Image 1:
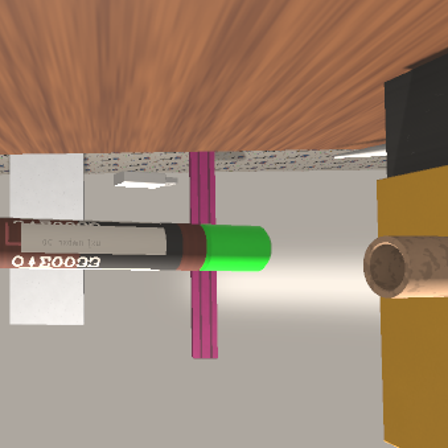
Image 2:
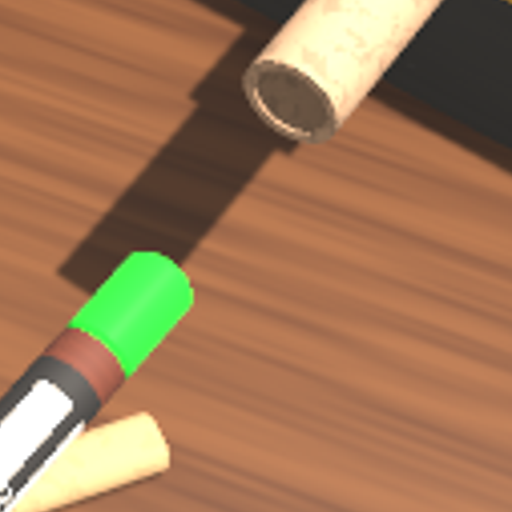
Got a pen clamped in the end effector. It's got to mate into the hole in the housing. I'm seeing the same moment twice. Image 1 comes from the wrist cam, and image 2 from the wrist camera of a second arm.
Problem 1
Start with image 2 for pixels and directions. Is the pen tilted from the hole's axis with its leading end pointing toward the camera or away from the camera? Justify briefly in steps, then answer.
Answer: Leading end at (164, 275)
20 mm back along its center line: (57, 396)
If it were straight, that would be at (64, 398)
The difference has a component of 2.5 px away from the camera
At about 4.09 px/mm, that's 2.5 / 4.09 = 0.6 mm
Its rear end leans asin(0.6 / 20) = 2° that way, so its leading end points toward the camera
Final answer: toward
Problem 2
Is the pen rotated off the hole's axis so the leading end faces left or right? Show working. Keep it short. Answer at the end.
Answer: Leading end at (164, 275)
20 mm back along its center line: (57, 396)
If it were straight, that would be at (64, 398)
The difference has a component of 6.1 px left
At about 9.21 px/mm, that's 6.1 / 9.21 = 0.7 mm
Its rear end leans asin(0.7 / 20) = 2° that way, so its leading end points right
Final answer: right
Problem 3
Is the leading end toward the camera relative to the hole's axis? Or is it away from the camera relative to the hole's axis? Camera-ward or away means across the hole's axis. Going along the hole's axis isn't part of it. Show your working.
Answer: Image 2: leading end at (164, 275), hole at (290, 102)
Image 1: leading end at (261, 248), hole at (385, 266)
Let g be the gap along the axis, d the offset away from image 2's camera, and s the offset to the right in image 2
s ≈ 1.6 mm
In image 2 it looks 23.8 mm out along the axis: 0.82 g + 0.58 d = 23.8
In image 1 it looks -3.7 mm across the axis (down is positive): -0.96 d - 0.29 s = -3.7
Solving: g = 26.6 mm, d = 3.4 mm
Final answer: away
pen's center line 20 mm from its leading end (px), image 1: (165, 246)
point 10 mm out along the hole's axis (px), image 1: (340, 267)
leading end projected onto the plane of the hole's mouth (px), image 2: (289, 123)
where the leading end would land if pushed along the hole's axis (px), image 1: (382, 248)
